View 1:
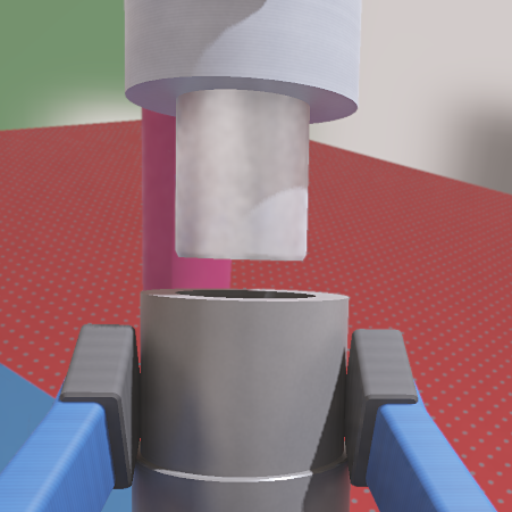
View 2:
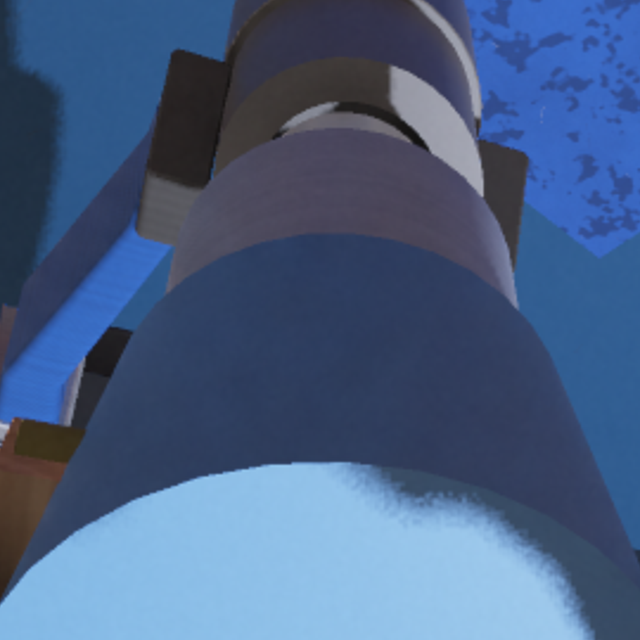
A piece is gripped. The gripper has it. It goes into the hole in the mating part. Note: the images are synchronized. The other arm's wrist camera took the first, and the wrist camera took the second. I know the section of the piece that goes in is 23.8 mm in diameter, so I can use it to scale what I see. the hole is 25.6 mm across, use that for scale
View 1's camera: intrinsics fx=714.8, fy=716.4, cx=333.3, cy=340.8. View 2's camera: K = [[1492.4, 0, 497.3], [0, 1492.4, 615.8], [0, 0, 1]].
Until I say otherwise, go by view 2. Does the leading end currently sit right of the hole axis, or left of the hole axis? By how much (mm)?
0.4 mm left
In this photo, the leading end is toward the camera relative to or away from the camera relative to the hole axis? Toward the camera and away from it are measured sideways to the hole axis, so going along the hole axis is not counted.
Toward
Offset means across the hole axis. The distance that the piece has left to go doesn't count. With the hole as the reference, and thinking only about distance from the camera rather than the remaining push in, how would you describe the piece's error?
Closer to the camera than the target
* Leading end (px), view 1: (241, 258)
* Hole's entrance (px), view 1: (246, 294)
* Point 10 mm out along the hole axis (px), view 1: (247, 238)
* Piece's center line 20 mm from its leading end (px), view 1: (243, 147)
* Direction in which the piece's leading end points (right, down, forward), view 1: [-0.03, 0.99, 0.12]
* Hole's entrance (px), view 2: (349, 191)
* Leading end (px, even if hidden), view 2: (346, 195)
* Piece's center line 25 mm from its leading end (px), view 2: (344, 283)
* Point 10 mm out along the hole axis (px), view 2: (349, 223)
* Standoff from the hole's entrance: 6.3 mm
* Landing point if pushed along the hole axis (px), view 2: (346, 175)
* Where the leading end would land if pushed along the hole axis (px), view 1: (240, 293)
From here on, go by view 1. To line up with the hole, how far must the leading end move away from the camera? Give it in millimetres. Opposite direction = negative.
-2.2
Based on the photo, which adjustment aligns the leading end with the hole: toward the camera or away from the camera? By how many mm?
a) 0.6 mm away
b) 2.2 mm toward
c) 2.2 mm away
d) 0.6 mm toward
b
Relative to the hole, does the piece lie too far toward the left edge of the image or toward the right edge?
It lies too far toward the left edge.
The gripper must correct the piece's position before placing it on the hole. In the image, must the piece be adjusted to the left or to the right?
To the right
